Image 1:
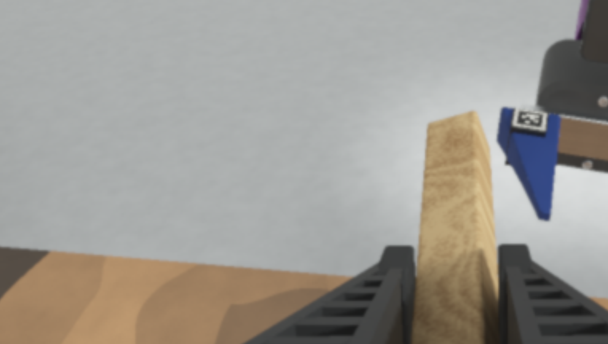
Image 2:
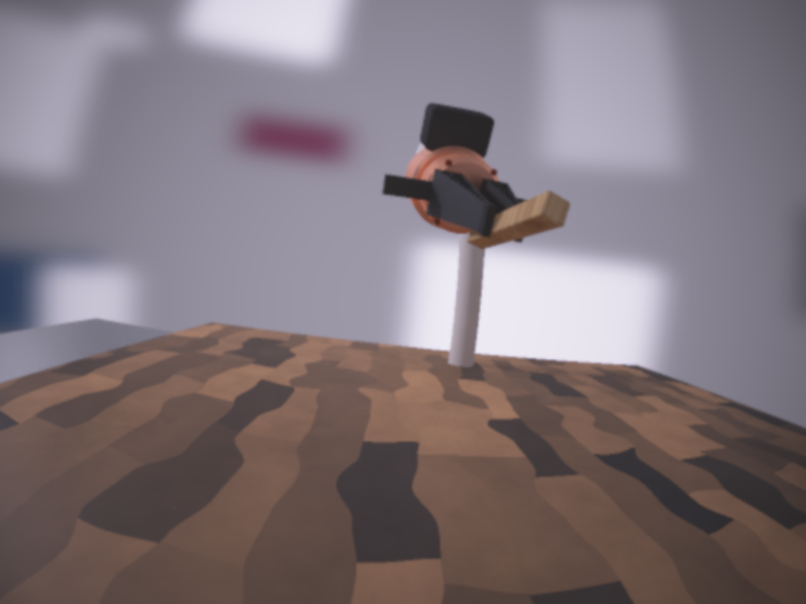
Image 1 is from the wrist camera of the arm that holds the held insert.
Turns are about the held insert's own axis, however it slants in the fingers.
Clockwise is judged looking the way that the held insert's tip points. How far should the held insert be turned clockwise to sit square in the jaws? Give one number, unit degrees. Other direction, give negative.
16
